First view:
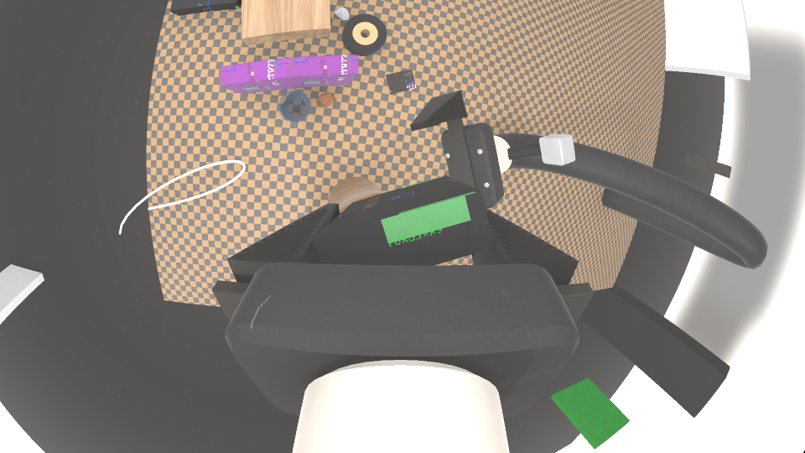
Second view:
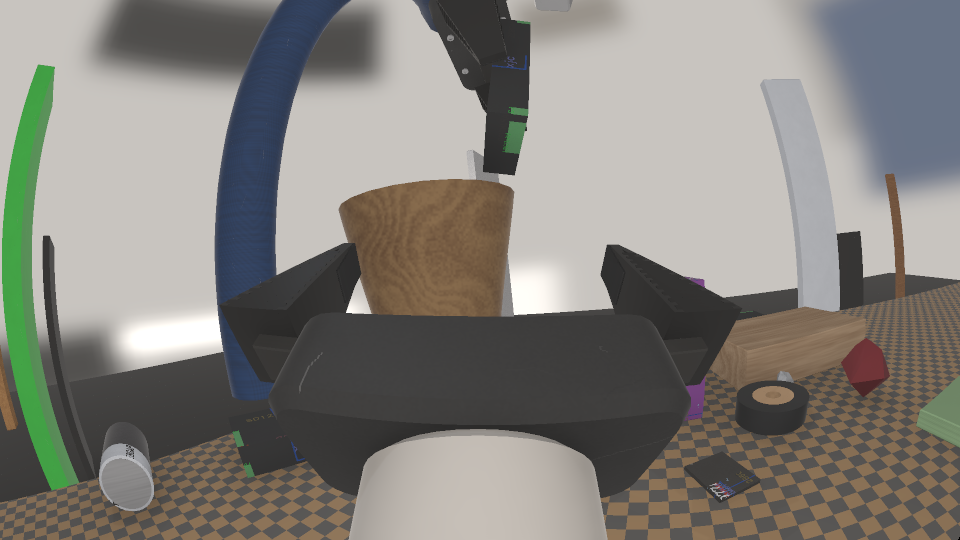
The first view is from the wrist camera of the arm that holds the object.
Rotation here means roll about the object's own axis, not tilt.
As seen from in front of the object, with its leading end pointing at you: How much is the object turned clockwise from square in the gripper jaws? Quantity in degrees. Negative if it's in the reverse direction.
17
